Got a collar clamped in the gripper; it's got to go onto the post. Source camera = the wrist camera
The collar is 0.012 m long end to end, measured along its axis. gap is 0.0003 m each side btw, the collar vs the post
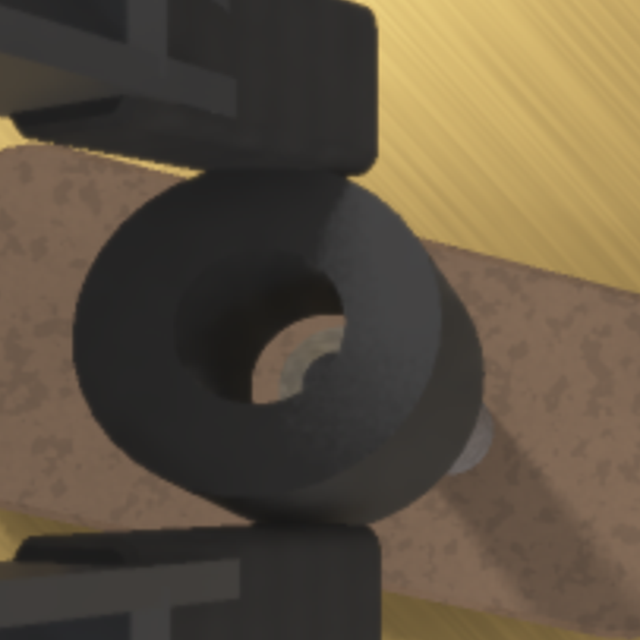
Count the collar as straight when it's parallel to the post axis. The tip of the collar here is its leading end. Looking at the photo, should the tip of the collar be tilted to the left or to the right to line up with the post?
To the left.

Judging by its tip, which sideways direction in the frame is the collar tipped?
Right

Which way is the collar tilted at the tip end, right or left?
Right

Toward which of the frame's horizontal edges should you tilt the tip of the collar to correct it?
Toward the top edge

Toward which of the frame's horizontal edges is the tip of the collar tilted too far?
Toward the bottom edge

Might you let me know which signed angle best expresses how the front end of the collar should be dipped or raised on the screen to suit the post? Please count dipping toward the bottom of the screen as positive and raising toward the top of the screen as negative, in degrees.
-10°
